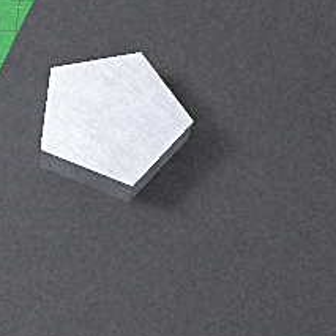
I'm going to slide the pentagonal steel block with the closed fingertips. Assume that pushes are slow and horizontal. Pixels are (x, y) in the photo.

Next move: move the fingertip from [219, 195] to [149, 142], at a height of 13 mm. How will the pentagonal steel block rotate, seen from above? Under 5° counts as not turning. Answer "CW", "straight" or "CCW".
straight
